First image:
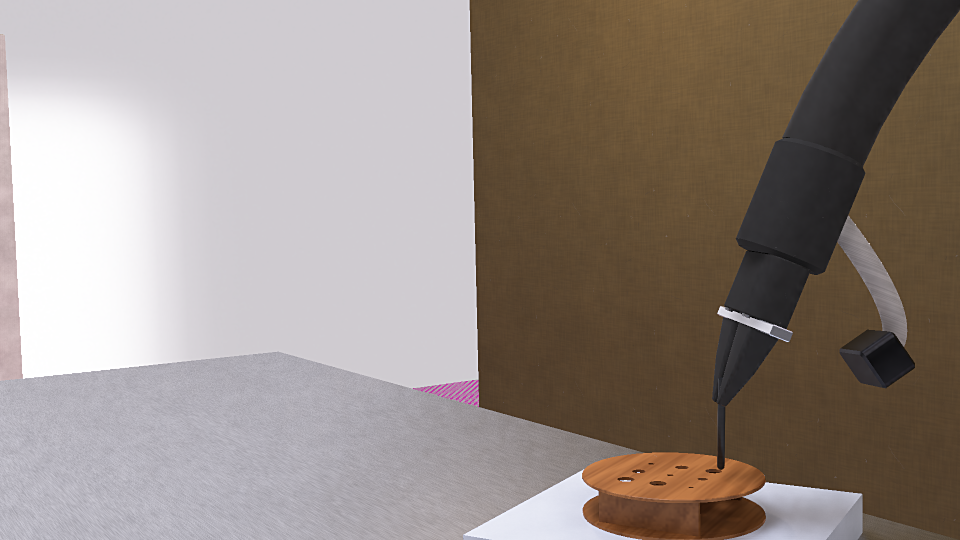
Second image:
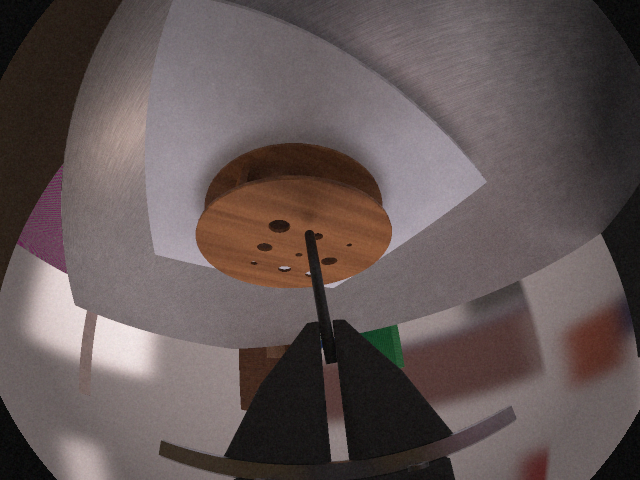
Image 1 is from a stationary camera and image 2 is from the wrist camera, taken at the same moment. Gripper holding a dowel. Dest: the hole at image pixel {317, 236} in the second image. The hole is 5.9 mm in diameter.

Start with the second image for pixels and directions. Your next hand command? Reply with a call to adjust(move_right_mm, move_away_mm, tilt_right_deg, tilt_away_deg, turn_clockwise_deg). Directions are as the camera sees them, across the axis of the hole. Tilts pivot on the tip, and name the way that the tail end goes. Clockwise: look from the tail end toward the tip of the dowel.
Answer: adjust(3.6, 11.7, -5, 0, 0)
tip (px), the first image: [720, 469]
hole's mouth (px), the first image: [702, 479]
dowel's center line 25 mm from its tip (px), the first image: [721, 428]
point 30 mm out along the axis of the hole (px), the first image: [702, 428]
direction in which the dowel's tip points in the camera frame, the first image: [0.02, 0.99, 0.14]
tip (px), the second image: [308, 230]
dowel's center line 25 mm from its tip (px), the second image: [317, 284]
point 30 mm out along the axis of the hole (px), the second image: [322, 295]
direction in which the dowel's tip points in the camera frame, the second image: [-0.17, -0.83, 0.54]
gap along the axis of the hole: 4.4 mm
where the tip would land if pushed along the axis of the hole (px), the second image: [308, 222]
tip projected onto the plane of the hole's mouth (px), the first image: [720, 476]
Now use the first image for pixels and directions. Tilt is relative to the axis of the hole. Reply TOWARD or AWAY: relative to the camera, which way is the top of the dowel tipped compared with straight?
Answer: TOWARD
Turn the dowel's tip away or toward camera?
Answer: toward
